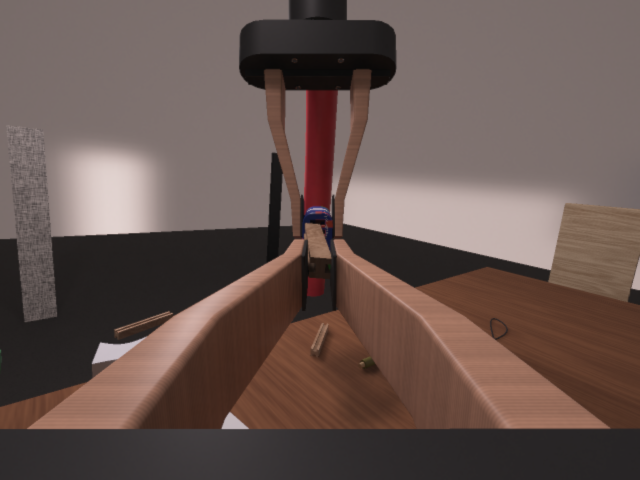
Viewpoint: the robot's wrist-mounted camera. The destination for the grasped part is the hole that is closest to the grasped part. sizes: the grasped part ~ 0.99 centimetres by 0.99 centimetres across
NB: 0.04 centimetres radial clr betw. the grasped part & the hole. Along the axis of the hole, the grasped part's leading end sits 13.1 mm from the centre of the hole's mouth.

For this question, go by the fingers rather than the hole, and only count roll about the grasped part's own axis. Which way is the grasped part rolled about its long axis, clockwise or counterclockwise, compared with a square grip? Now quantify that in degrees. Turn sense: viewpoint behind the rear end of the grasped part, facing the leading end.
6 degrees clockwise
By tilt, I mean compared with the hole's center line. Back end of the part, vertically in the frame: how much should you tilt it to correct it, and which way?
3°, up
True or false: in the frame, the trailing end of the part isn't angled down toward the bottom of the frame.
False
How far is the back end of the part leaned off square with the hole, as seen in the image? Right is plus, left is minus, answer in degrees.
4°
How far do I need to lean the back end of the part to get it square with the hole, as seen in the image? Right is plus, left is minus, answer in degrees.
-4°
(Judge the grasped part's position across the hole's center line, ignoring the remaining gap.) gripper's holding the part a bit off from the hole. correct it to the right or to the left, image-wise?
to the right
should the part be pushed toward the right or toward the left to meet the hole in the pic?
toward the right
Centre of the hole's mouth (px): (317, 227)
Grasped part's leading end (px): (311, 230)
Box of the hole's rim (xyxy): [310, 220, 324, 234]
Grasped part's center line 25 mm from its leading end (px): (314, 240)
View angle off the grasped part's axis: 14 degrees
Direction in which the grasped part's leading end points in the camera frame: [-0.08, -0.24, 0.97]
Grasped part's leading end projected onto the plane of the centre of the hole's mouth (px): (312, 227)
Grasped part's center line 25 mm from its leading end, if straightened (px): (310, 238)
